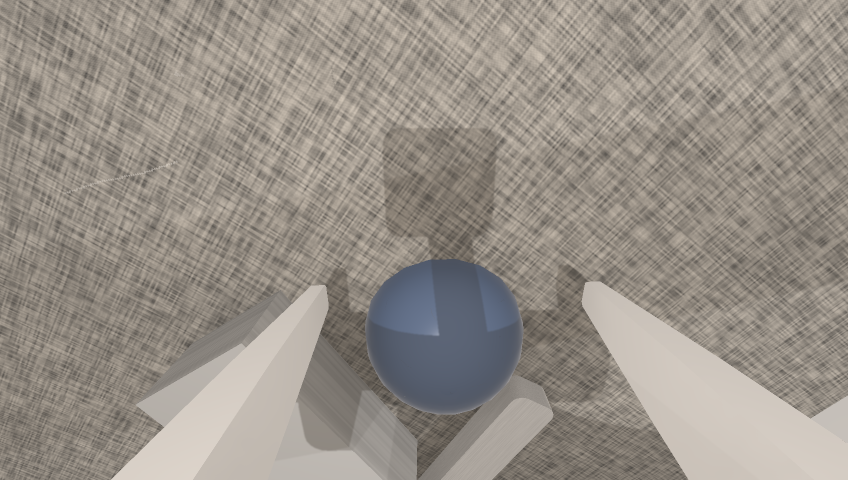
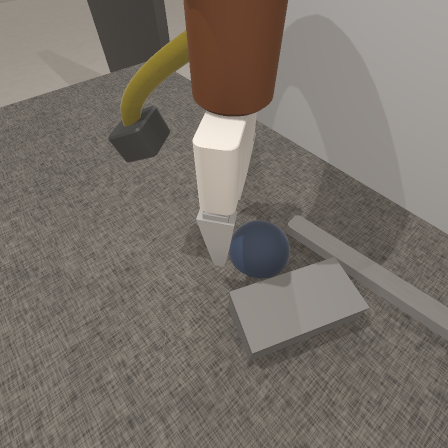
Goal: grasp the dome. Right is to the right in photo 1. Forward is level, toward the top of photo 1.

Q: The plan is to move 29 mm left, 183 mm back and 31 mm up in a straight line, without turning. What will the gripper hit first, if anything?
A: Nothing
